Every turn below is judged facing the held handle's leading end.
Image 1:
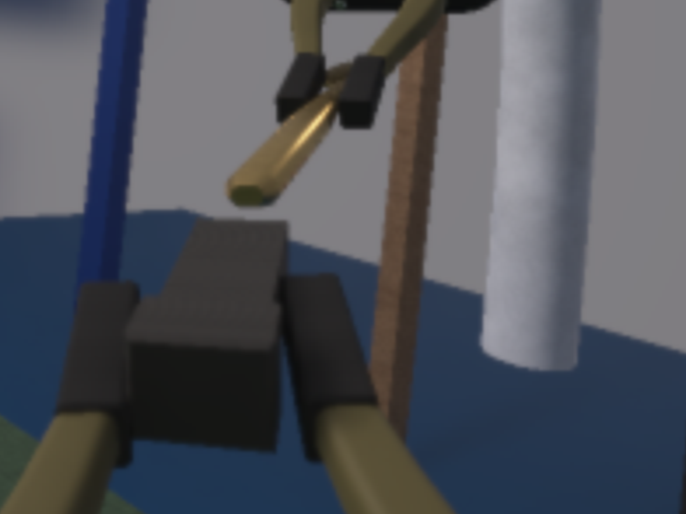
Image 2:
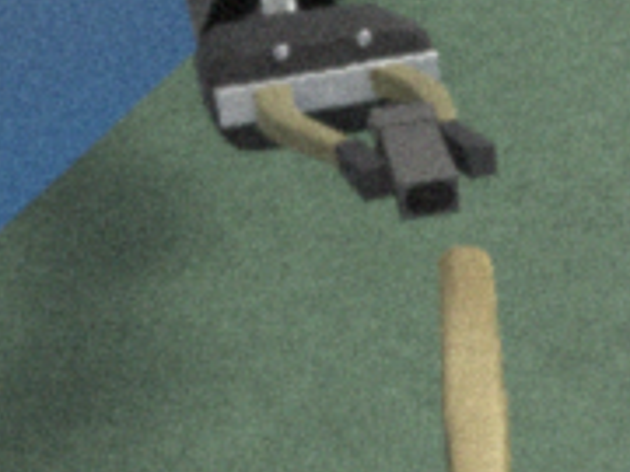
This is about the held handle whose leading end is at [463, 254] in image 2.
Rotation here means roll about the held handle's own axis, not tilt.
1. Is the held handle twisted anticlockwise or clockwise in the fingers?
Anticlockwise
